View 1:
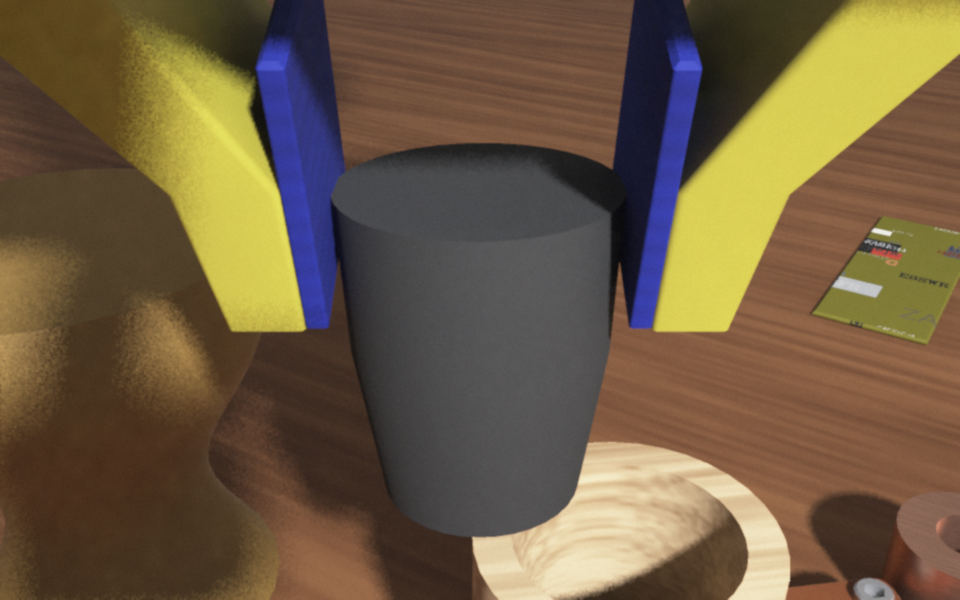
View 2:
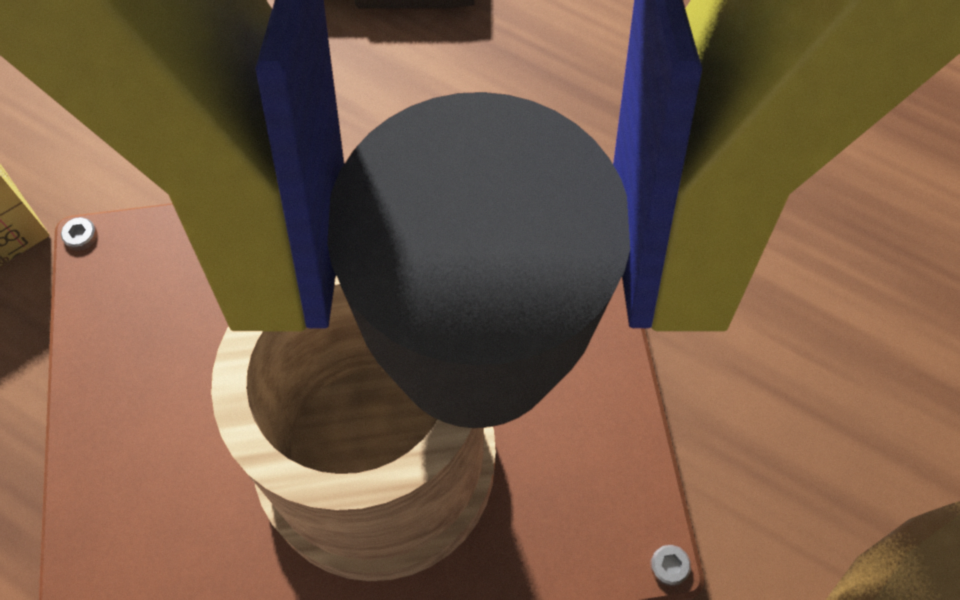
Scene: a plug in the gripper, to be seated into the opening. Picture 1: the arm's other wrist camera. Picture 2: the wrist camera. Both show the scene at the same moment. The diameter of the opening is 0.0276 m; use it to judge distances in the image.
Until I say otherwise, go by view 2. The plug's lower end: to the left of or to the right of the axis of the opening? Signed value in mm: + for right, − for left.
17.1
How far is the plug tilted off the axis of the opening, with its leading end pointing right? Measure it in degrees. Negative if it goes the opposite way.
-0.1
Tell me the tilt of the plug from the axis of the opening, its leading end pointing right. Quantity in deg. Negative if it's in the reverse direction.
-0.1
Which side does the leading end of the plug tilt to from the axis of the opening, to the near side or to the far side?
far side
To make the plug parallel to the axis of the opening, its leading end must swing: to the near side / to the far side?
near side
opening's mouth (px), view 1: [628, 536]
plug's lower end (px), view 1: [481, 474]
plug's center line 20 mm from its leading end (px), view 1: [480, 316]
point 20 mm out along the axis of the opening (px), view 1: [642, 395]
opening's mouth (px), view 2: [348, 374]
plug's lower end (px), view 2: [476, 344]
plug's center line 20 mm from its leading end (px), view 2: [477, 281]
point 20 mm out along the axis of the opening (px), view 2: [327, 313]
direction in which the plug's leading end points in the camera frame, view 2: [-0.01, 0.38, 0.92]
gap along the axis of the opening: 9.6 mm
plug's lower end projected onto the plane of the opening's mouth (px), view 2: [476, 371]
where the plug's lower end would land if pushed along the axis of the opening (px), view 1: [481, 538]
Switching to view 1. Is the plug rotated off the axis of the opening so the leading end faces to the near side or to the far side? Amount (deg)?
2.5° to the near side
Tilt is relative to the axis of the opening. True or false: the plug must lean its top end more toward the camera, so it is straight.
True
